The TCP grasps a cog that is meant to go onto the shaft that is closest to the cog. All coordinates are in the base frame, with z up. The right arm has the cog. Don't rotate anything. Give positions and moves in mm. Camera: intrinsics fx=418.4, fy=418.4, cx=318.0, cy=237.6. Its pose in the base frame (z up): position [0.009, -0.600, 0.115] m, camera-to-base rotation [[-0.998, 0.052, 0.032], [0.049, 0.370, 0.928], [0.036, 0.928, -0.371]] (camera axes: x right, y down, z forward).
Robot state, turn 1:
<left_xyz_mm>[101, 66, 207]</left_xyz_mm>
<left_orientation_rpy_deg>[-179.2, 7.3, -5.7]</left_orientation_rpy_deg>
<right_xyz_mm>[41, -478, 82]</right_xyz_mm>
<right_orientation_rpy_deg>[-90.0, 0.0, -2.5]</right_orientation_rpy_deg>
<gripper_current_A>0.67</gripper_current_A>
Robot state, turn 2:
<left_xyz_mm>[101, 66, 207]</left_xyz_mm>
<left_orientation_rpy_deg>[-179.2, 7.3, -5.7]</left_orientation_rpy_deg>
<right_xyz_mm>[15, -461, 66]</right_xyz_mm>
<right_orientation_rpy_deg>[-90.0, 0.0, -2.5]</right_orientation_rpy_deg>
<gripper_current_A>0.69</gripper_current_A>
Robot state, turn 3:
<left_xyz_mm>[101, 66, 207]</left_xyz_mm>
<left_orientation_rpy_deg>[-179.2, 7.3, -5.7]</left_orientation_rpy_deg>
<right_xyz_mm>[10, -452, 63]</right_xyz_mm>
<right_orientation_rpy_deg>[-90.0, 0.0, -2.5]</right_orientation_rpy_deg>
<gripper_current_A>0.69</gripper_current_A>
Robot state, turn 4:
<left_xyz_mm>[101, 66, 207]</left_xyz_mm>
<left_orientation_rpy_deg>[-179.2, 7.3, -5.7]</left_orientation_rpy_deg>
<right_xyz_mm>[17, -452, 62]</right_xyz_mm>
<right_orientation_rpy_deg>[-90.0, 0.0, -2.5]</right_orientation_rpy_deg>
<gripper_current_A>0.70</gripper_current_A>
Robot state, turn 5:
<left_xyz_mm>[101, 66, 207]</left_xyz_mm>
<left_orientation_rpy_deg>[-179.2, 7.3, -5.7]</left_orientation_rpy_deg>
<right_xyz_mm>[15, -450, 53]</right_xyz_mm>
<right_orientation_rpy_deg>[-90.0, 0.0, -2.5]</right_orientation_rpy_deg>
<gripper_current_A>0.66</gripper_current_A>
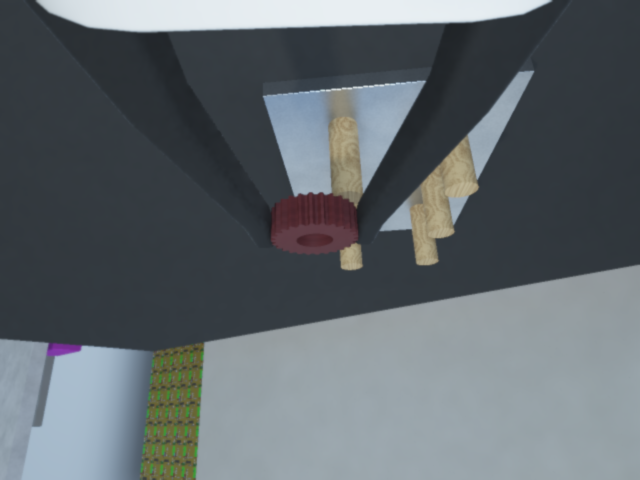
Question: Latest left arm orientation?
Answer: [-179.2, 7.3, -5.7]
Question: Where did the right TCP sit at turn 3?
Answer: [10, -452, 63]
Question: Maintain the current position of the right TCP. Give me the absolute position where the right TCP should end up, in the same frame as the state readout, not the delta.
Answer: [15, -450, 53]
